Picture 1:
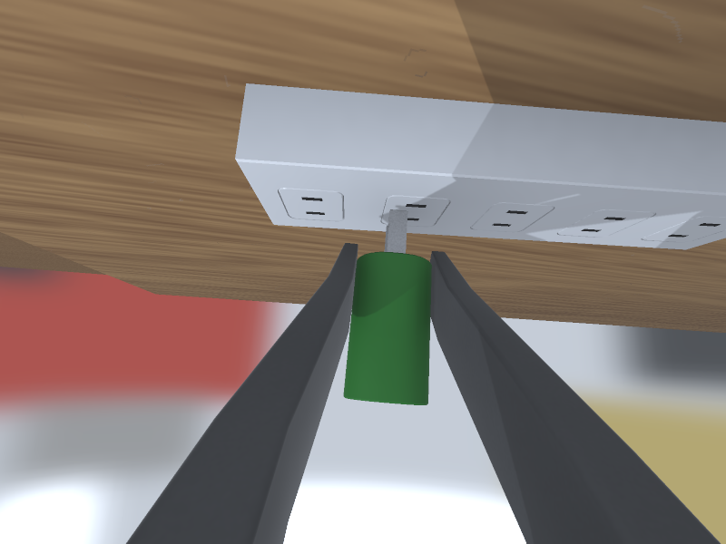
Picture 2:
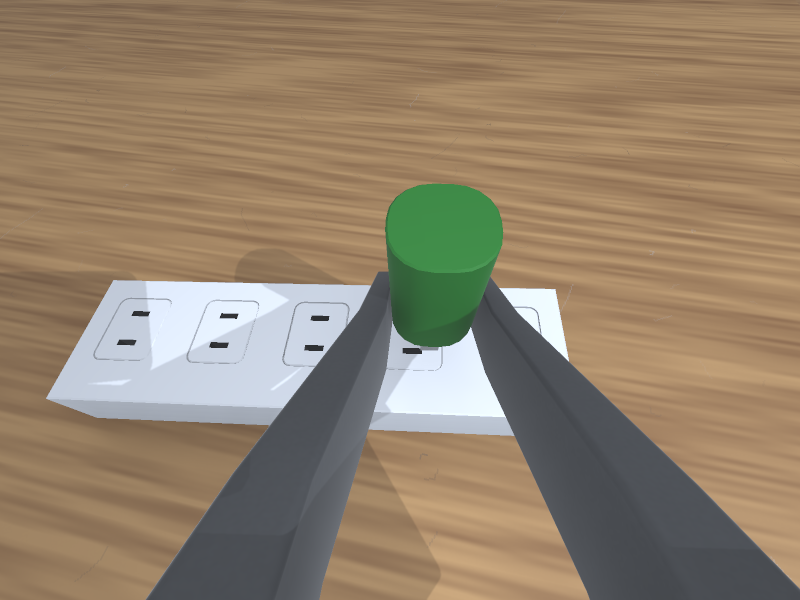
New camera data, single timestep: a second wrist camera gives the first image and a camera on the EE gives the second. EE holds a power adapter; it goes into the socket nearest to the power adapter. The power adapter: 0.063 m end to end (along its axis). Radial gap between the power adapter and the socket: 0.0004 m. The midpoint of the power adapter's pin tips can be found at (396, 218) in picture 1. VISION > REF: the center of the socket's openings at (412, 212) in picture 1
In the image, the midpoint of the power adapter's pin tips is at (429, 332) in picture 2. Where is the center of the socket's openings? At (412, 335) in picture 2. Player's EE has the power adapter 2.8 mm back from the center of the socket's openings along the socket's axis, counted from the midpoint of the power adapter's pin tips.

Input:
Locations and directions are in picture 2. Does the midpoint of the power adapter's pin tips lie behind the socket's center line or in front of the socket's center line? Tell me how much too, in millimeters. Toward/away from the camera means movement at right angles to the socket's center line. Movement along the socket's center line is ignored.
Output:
in front, 0.3 mm
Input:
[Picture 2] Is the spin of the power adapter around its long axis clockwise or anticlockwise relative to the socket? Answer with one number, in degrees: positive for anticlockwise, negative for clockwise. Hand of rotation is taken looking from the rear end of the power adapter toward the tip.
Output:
1
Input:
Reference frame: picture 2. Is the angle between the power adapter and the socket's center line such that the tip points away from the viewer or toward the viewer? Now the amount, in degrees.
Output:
away, 5 degrees
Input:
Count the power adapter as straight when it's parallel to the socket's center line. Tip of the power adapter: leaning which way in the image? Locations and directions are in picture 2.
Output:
Left
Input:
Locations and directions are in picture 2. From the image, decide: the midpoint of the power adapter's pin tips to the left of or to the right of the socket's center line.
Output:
right
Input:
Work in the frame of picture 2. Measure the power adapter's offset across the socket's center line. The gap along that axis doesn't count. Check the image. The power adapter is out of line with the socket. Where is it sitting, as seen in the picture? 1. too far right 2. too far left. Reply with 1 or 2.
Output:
1
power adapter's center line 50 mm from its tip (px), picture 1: (387, 357)
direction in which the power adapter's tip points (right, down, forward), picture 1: [0.08, -0.95, 0.32]
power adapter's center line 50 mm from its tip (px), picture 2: (439, 256)
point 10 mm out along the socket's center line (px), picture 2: (412, 322)
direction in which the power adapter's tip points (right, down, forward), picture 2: [0.00, 0.46, 0.89]
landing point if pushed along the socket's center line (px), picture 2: (429, 335)
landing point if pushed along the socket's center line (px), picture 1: (396, 211)
